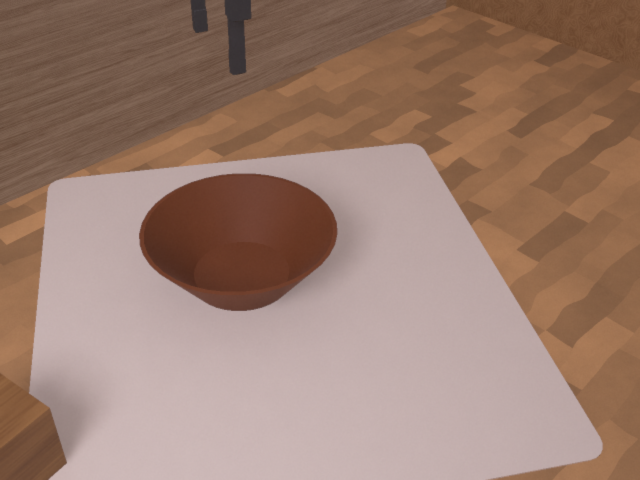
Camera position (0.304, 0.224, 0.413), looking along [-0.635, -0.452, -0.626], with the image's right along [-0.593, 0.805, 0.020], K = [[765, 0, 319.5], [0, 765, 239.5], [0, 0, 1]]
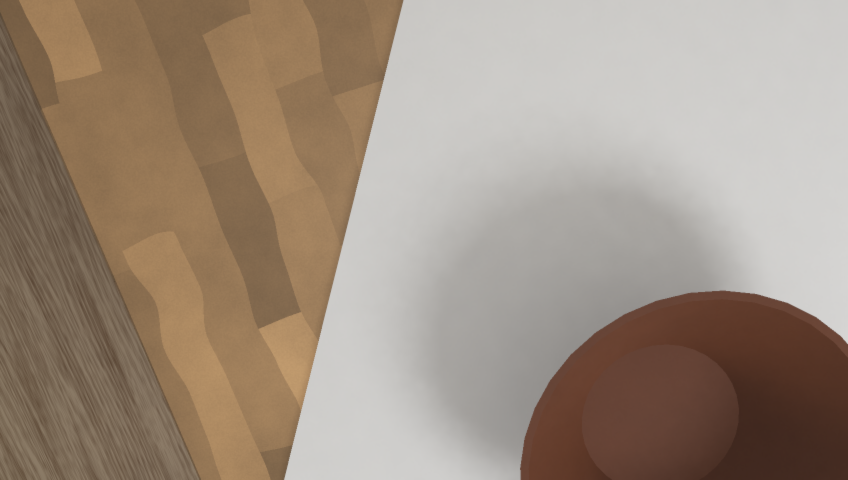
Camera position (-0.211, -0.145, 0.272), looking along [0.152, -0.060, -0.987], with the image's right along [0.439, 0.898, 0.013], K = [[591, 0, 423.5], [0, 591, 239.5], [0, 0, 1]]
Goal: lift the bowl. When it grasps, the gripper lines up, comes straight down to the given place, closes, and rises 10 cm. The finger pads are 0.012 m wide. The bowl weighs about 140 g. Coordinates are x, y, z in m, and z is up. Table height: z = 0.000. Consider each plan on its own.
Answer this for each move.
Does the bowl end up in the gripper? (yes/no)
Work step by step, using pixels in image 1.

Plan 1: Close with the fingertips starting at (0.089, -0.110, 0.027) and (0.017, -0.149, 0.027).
Open fingertips: (103, 335) and (141, 259)
Their height above the table: 0.027 m
Way in: a finger hits the bowl at (140, 237).
Answer: no

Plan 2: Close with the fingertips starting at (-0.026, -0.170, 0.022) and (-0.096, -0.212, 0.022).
Open fingertips: (163, 228) and (186, 173)
Their height above the table: 0.022 m
Way in: a finger hits the bowl at (156, 202).
Answer: no
